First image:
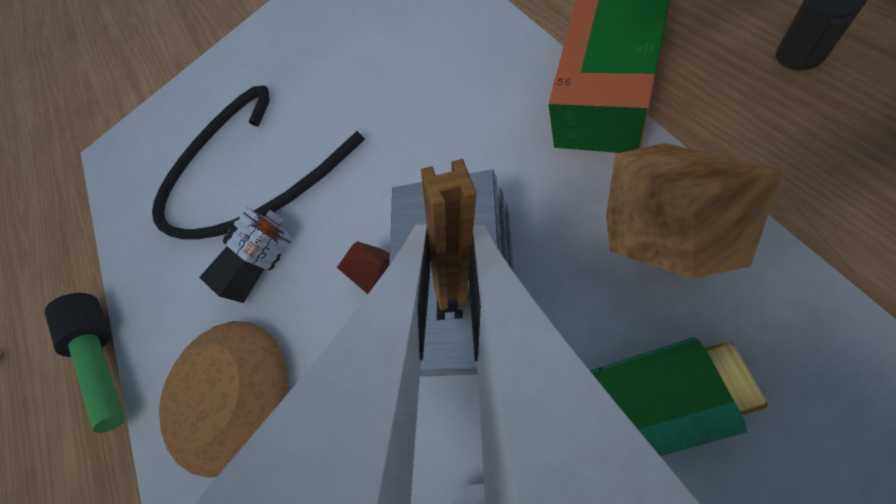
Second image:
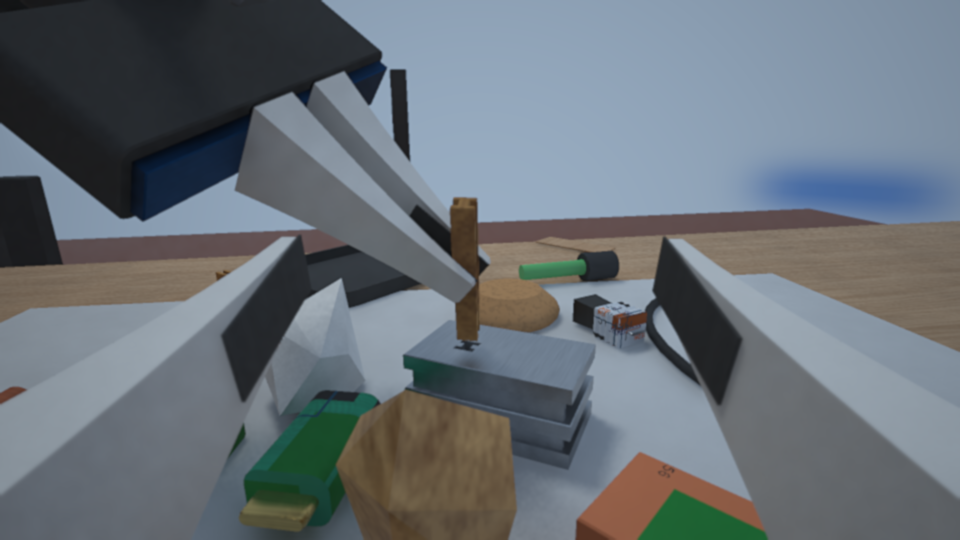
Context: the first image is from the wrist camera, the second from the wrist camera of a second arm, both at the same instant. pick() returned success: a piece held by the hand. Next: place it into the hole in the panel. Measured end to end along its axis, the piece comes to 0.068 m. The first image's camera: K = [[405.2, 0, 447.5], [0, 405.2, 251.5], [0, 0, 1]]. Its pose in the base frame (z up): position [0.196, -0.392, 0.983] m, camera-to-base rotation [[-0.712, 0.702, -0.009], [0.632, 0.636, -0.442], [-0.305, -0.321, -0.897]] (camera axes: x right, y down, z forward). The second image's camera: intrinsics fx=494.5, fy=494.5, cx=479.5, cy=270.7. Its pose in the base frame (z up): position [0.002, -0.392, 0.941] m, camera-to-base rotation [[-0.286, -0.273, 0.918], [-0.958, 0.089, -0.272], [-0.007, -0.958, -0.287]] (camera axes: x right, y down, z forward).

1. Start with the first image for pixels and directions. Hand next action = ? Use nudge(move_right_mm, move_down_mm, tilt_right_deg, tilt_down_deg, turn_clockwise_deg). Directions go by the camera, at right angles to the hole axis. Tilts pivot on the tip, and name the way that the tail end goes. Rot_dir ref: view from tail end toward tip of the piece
nudge(-2.4, 2.2, -17, 7, 17)
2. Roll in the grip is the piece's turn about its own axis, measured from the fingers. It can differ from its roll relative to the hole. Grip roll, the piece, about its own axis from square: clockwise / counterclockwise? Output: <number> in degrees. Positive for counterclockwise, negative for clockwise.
+17
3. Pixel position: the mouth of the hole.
x=449, y=305
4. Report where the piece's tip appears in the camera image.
x=449, y=295
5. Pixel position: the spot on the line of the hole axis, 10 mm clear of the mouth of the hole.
x=440, y=300
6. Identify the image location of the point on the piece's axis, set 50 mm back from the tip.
x=448, y=223
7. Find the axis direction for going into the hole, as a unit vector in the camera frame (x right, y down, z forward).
[0.31, 0.32, 0.90]
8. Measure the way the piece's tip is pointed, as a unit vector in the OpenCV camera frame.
[0.01, 0.46, 0.89]
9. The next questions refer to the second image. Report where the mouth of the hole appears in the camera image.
x=466, y=345
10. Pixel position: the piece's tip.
x=468, y=334
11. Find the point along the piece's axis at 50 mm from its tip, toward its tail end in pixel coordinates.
x=465, y=241
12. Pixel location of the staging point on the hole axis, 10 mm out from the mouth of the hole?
x=466, y=325
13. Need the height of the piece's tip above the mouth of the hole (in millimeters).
7.2 mm
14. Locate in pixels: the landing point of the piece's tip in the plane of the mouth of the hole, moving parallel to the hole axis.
x=468, y=348
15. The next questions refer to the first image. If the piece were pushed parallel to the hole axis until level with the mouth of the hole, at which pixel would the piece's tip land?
x=455, y=299
